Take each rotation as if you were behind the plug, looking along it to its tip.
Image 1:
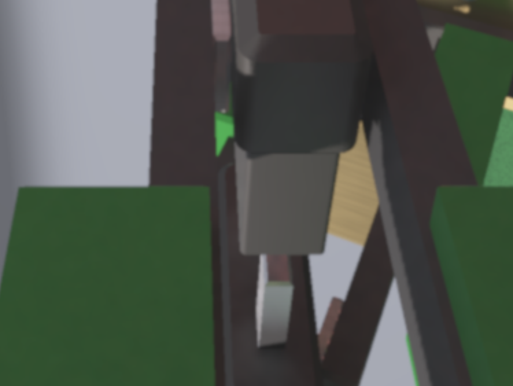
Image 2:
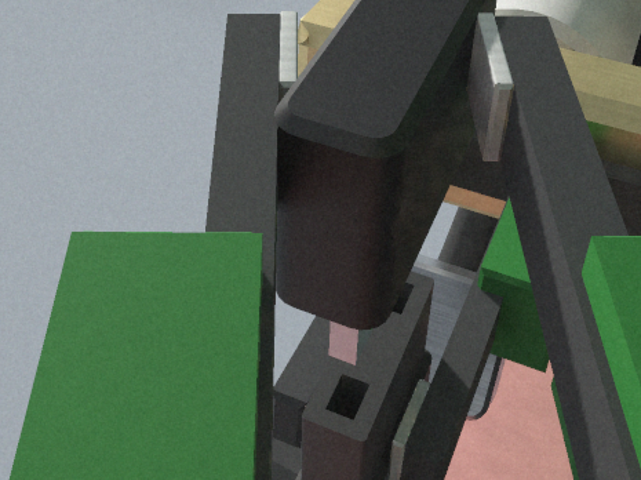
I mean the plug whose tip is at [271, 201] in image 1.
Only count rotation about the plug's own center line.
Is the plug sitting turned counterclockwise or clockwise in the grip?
clockwise
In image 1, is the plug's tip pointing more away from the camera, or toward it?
toward
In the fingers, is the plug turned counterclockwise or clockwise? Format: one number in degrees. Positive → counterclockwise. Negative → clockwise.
-24
